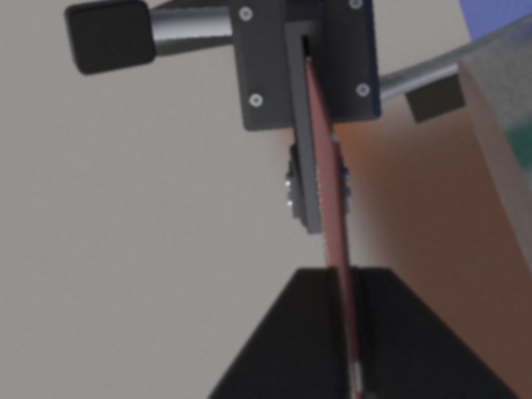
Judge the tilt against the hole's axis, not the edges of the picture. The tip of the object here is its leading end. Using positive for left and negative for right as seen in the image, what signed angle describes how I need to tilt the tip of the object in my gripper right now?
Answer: -2°

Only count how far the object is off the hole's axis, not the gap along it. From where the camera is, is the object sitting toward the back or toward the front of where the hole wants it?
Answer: back

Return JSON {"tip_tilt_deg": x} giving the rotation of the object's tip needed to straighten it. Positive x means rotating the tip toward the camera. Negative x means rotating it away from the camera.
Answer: {"tip_tilt_deg": 14}

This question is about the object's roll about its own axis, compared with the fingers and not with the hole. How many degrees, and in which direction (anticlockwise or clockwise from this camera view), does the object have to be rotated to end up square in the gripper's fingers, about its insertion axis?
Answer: 5°, clockwise

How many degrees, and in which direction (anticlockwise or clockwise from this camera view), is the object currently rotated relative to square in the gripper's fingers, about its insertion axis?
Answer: 5°, anticlockwise
